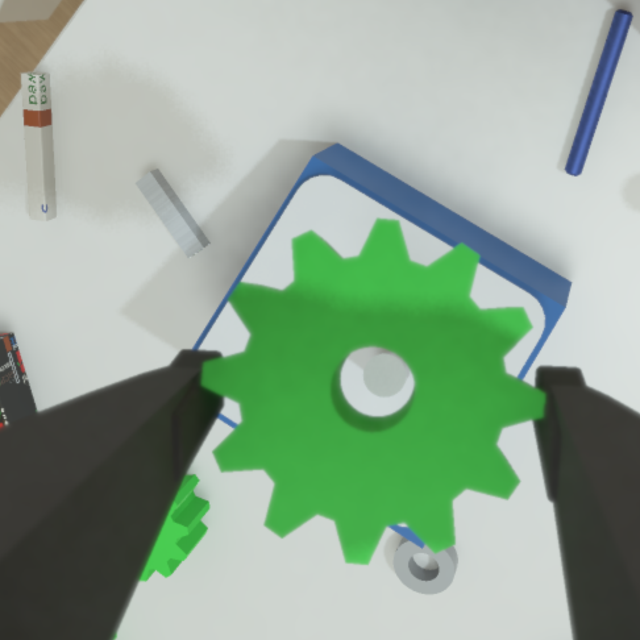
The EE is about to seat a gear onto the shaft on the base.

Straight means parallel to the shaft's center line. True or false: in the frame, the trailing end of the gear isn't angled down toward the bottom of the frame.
False
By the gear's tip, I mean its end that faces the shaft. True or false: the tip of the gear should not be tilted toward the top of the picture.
True
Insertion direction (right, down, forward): [0.04, 0.10, 0.99]
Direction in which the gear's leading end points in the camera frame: [0.02, 0.06, 1.00]
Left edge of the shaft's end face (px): (363,375)
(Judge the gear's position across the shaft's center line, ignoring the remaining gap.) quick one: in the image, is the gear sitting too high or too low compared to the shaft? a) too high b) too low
a
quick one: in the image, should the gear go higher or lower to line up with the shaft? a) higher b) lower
b
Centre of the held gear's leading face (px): (377,379)
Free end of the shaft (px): (384,375)
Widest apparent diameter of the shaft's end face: 43 px
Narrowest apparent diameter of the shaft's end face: 43 px
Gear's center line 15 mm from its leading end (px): (374,385)
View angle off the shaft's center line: 3 degrees
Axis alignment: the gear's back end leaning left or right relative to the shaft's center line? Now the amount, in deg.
1 degree right
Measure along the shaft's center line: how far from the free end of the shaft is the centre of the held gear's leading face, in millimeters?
Unclear from nearly end-on: probably 84 to 112 mm. A look from the side would settle it.
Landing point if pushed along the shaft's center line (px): (394,366)
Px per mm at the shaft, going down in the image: 3.4
